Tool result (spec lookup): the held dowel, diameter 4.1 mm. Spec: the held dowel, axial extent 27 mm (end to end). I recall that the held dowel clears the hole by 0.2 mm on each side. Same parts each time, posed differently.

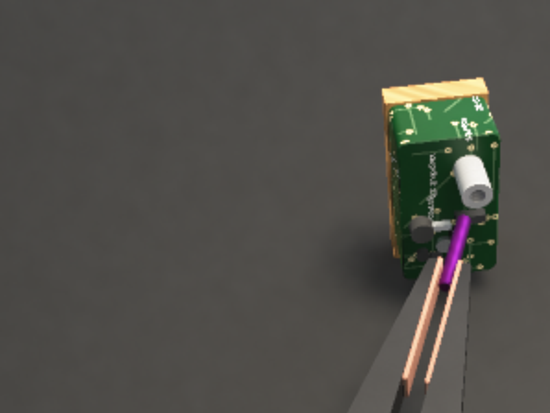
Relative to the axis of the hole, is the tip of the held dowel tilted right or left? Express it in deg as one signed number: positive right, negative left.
21

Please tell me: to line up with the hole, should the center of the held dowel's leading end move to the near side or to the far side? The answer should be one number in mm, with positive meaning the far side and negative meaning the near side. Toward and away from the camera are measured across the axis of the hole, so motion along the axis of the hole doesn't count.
-3.4
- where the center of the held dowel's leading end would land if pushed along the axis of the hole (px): x=461, y=210

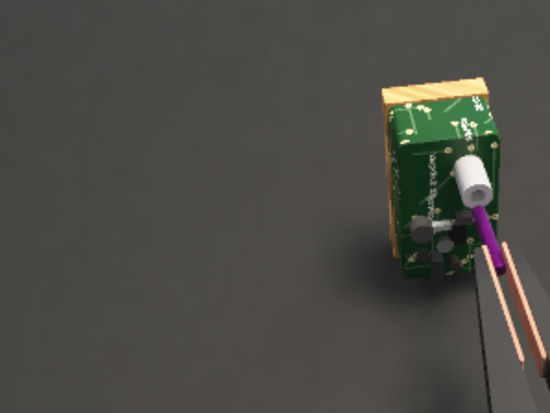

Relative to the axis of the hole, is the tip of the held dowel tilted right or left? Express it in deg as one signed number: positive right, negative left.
-1

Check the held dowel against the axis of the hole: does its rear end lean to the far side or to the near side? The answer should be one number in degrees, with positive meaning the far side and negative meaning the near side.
-3

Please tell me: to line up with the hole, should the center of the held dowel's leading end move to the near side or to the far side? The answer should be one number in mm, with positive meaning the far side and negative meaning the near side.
-4.2
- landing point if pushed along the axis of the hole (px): x=477, y=208

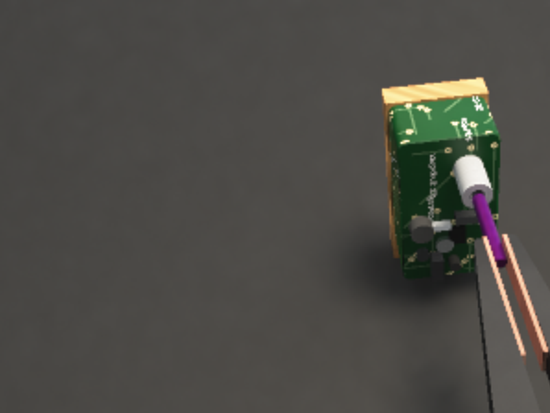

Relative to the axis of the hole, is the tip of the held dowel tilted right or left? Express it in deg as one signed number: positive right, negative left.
0

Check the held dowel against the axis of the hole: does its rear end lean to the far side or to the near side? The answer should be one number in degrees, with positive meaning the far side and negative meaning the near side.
0

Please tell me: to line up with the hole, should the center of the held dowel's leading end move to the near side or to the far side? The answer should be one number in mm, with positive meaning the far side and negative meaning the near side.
0.0
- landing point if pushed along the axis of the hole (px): x=477, y=196

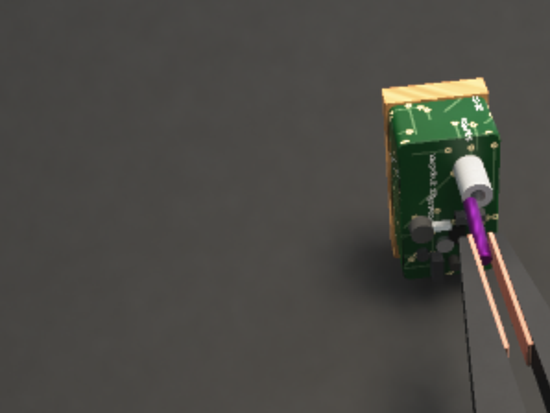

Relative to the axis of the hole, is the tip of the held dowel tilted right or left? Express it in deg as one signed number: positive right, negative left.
2

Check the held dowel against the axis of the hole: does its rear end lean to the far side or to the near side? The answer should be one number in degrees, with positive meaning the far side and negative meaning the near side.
-7

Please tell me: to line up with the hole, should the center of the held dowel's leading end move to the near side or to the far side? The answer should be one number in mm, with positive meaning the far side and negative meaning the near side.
1.0
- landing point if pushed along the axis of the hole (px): x=468, y=196

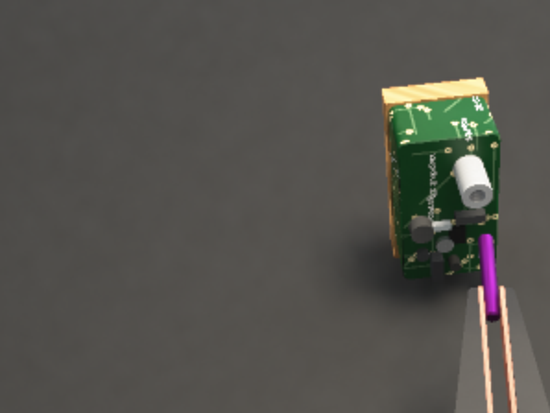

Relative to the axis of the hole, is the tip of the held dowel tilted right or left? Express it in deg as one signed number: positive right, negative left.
9

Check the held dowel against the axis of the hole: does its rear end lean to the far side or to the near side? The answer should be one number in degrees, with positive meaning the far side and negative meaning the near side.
2

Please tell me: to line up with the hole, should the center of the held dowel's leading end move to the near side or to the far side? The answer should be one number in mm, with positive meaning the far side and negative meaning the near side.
-1.0
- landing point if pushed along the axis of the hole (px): x=473, y=200

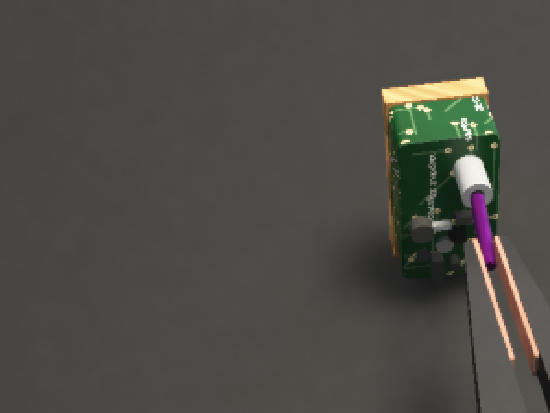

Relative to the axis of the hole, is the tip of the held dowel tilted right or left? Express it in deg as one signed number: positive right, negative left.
6

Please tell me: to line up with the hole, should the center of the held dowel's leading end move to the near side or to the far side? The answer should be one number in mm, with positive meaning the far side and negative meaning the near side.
2.9
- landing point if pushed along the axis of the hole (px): x=474, y=189

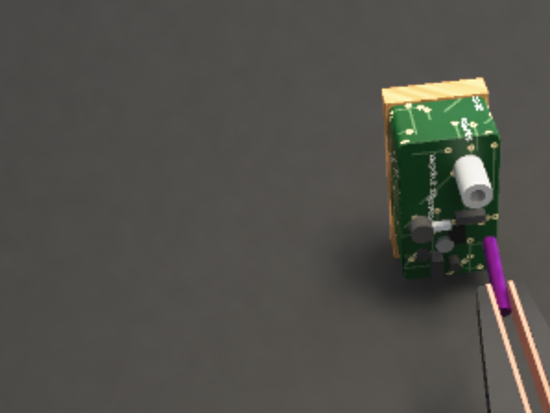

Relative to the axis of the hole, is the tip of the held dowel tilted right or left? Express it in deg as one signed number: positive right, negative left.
4

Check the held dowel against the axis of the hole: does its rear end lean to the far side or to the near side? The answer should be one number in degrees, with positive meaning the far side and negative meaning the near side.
-3

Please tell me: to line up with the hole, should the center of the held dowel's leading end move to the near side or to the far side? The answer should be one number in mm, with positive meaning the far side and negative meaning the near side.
-3.2
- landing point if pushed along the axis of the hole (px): x=477, y=205

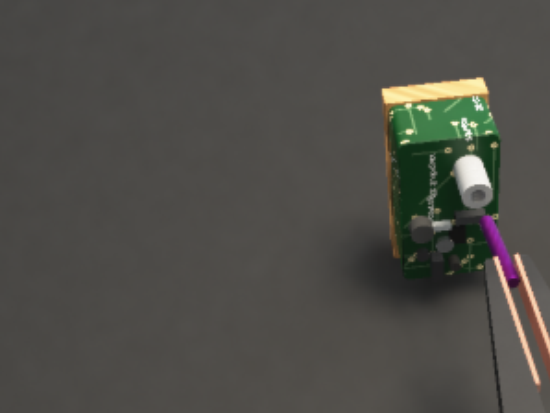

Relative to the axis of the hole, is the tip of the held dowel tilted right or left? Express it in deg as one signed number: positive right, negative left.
-3

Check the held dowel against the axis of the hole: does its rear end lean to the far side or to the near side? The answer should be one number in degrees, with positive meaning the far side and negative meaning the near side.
-4

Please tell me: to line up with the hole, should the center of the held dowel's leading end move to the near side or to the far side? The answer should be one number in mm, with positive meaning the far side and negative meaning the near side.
0.0
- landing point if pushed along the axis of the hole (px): x=477, y=196
